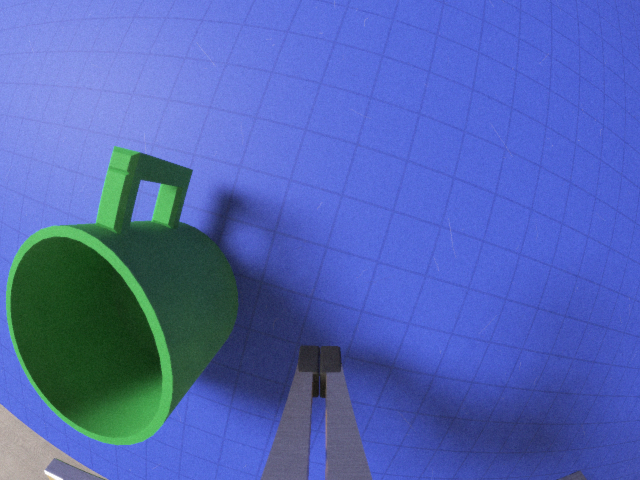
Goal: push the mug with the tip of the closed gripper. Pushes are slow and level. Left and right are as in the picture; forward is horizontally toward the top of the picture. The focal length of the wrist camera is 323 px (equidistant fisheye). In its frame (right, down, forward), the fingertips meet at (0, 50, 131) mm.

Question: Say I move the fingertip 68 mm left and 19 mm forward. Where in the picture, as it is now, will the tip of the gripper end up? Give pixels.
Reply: (166, 310)

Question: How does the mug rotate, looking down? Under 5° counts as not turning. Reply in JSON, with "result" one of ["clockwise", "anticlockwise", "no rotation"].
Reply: {"result": "no rotation"}

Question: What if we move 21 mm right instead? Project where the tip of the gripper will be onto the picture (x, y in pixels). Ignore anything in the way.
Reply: (369, 356)

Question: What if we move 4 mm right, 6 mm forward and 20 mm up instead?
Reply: (329, 366)
